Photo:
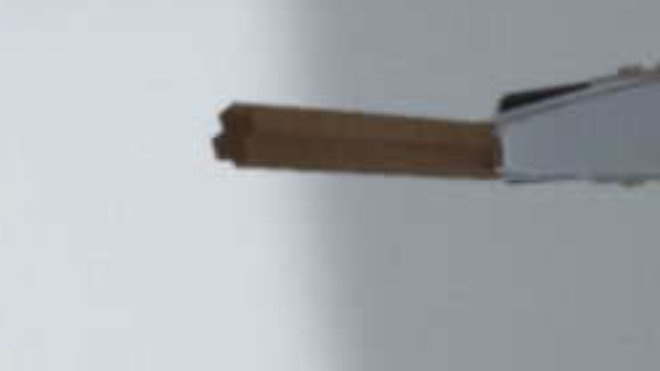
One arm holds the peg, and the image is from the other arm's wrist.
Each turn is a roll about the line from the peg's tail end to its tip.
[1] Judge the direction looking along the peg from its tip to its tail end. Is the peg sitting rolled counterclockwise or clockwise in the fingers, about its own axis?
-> Counterclockwise
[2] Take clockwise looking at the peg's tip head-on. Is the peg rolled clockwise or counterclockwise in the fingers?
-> Counterclockwise
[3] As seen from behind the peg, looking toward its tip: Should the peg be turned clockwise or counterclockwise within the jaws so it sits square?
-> Counterclockwise
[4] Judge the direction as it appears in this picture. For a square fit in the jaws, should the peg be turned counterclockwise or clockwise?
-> Clockwise
